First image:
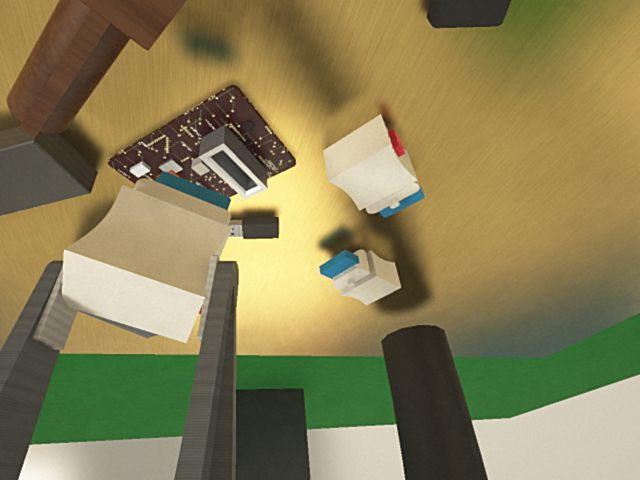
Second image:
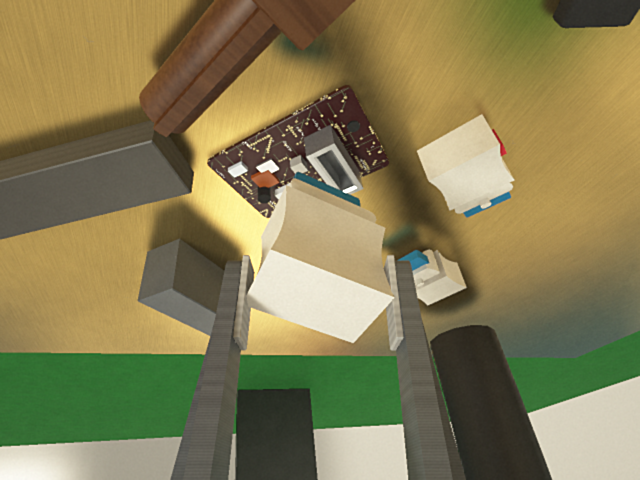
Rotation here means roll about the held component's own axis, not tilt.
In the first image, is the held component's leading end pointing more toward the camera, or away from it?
Away

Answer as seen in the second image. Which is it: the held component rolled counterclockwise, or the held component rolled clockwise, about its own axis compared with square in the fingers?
Clockwise
